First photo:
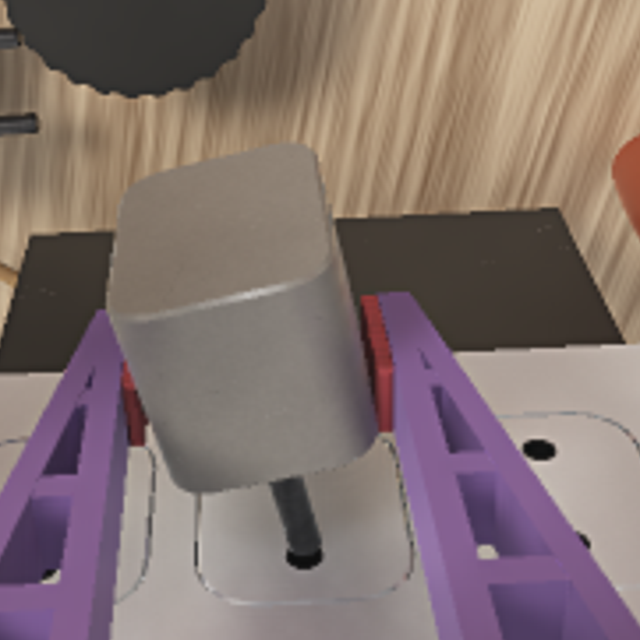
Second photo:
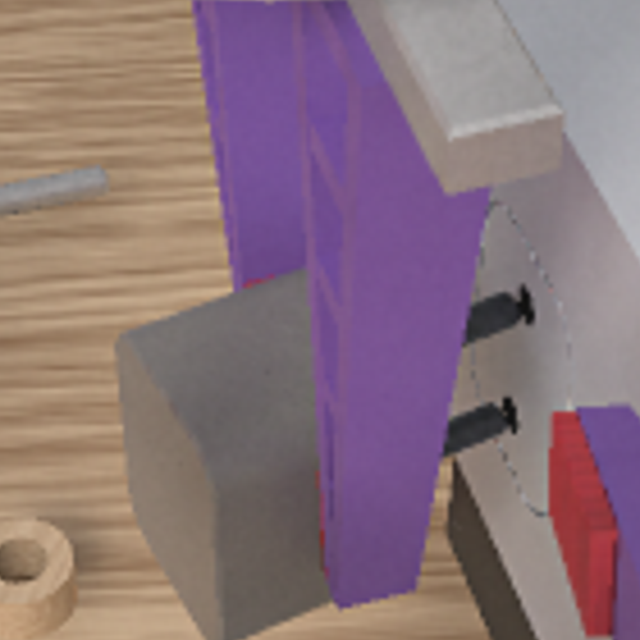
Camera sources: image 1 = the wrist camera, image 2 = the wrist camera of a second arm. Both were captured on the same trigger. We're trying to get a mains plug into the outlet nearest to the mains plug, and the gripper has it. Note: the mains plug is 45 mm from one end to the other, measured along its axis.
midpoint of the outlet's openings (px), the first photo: (300, 506)
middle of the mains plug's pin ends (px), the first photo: (301, 497)
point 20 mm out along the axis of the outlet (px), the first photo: (296, 390)
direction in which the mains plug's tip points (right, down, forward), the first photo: [0.25, 0.82, 0.52]
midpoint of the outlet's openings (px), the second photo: (518, 361)
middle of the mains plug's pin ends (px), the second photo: (506, 363)
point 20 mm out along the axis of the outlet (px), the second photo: (358, 395)
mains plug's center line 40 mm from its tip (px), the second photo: (204, 481)
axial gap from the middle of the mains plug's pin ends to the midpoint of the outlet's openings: 0.0014 m
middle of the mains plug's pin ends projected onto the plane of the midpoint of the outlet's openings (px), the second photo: (517, 361)
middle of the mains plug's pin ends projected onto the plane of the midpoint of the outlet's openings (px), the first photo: (302, 505)

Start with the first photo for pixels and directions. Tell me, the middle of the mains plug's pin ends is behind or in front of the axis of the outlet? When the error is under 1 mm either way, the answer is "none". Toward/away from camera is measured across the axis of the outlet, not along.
none

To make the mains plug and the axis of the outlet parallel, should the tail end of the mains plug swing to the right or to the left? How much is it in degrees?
right, 11°

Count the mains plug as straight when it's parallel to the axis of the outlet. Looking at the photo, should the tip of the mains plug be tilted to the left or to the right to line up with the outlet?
To the left.
